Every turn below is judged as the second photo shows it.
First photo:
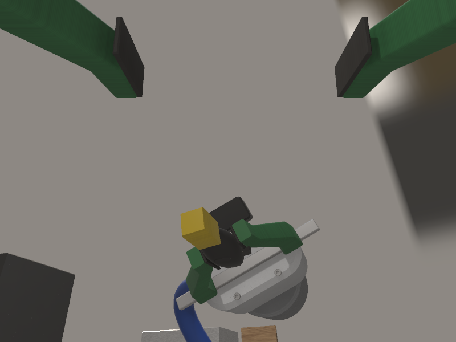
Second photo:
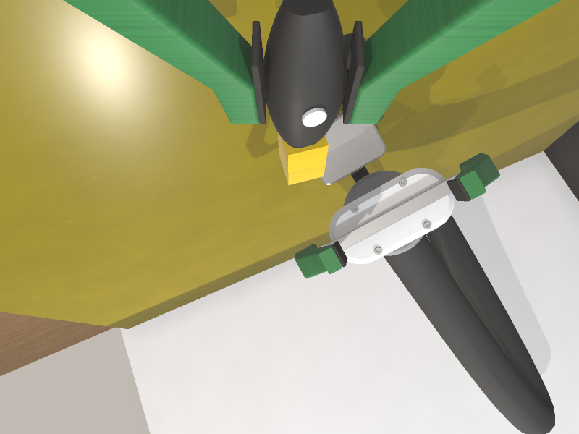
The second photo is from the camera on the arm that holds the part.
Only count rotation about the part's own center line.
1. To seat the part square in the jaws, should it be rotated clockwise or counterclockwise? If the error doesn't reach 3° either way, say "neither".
Clockwise
